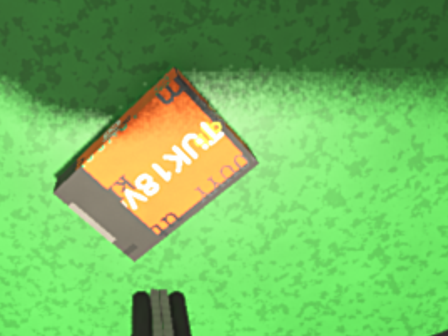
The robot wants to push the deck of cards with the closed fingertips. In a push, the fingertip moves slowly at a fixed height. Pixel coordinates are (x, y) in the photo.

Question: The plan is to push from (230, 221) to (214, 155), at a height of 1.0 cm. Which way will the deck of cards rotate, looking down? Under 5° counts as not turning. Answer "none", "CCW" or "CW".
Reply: CCW
